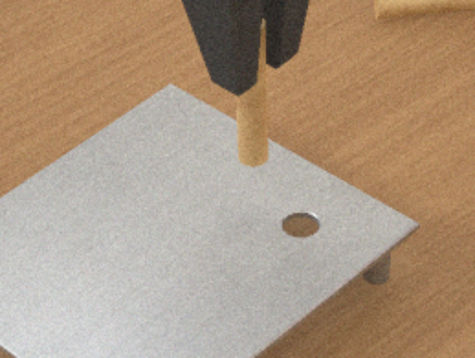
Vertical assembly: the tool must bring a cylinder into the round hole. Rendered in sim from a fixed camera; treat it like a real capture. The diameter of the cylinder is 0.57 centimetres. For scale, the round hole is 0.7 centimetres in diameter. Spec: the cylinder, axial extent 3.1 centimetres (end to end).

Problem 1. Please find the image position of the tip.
[253, 156]

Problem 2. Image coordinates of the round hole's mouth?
[300, 223]

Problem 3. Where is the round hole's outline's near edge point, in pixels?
[301, 236]

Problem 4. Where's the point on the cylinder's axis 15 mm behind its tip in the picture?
[251, 94]

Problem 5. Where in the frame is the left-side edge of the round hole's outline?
[282, 224]

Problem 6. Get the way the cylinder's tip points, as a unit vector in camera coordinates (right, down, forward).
[0.09, 0.78, 0.63]

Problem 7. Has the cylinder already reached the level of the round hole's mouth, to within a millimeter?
no

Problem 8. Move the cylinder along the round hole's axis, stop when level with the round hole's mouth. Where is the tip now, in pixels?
[254, 200]

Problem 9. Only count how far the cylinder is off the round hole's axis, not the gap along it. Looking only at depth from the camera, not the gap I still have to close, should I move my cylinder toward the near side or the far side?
Toward the near side.

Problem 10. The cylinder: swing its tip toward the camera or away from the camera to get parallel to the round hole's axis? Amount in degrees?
0°
